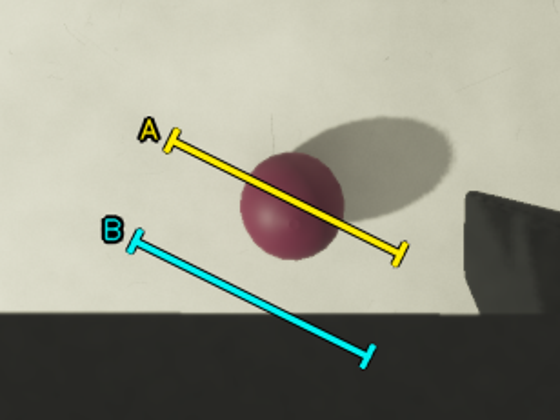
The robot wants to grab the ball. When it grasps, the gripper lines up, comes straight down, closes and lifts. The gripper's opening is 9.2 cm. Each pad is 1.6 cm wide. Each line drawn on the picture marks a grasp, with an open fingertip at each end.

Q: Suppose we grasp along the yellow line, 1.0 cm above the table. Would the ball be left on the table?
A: No
